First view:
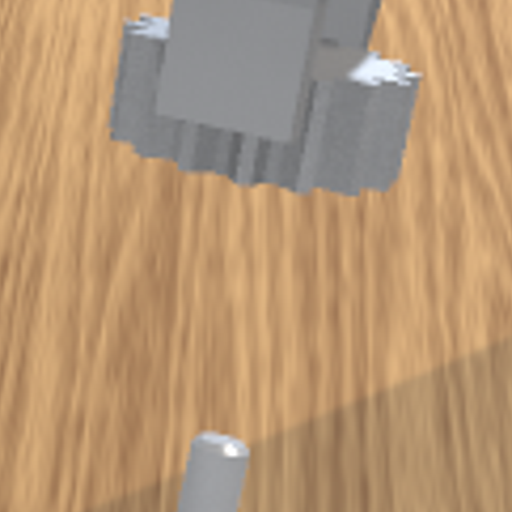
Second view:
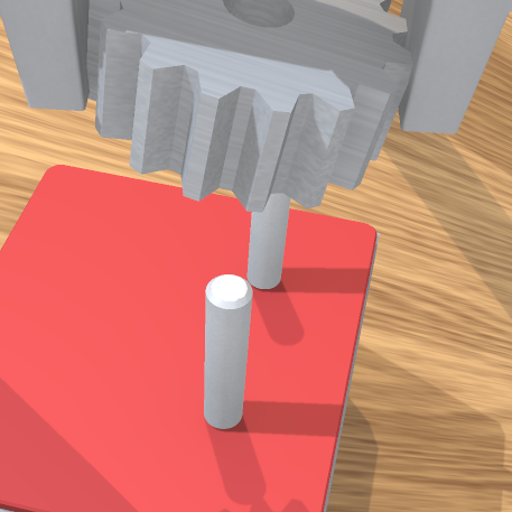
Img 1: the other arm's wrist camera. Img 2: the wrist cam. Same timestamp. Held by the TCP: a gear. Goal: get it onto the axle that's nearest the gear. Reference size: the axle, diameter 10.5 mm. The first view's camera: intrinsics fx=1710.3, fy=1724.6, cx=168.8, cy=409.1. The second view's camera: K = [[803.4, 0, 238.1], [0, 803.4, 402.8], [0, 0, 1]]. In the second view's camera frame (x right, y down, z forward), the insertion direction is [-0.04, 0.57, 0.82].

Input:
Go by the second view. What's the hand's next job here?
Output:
Tilt the gear's rear end 8° to the left, pivoting on its leading end. Shift the gear 0.0052 m further from the camera. Then push it straight on.
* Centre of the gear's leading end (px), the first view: (252, 153)
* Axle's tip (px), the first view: (222, 440)
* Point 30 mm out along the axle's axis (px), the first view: (257, 272)
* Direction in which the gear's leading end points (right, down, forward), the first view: [-0.16, 0.92, 0.35]
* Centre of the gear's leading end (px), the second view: (236, 107)
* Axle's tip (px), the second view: (229, 287)
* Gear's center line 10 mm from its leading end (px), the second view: (248, 53)
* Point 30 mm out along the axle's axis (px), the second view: (234, 180)
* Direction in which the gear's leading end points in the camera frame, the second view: [-0.19, 0.56, 0.81]
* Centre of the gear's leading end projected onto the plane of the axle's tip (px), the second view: (227, 305)
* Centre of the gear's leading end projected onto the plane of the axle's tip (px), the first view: (194, 432)
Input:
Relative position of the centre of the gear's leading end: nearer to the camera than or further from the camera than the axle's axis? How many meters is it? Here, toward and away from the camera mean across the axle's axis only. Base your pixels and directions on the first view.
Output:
0.0011 m further
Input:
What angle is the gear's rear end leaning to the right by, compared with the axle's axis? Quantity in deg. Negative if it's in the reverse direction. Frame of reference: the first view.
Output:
-1
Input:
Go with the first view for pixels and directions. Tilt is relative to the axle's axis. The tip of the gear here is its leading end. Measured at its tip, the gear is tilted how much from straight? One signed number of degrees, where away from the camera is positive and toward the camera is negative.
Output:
+8°
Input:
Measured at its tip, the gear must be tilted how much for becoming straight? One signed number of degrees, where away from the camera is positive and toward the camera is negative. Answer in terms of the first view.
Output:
-8°
